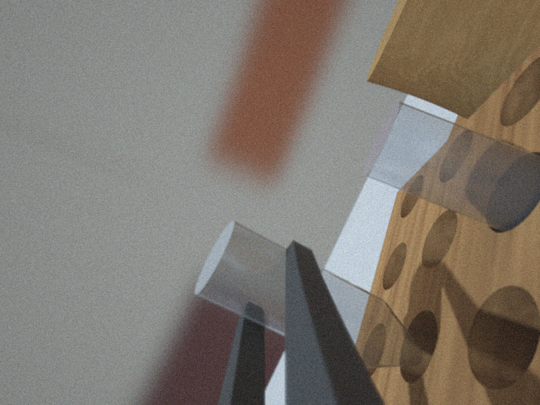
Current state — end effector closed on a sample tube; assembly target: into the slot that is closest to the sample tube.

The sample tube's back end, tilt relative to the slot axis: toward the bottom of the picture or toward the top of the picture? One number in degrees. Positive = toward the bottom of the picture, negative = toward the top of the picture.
-3

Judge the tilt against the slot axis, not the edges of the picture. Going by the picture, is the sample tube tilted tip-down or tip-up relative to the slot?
tip-down
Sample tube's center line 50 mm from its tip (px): (238, 268)
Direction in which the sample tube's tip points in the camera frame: [0.85, 0.47, 0.22]
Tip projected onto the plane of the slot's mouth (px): (419, 357)

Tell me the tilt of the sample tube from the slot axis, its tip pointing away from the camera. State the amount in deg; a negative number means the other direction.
17
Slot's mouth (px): (417, 345)
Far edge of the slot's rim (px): (403, 339)
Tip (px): (416, 356)

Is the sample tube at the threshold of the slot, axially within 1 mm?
Yes

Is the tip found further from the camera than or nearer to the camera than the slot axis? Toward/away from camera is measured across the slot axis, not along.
Nearer

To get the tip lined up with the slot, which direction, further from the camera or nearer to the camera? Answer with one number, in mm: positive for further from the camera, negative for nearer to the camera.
3.2
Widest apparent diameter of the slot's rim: 75 px
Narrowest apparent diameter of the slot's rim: 33 px
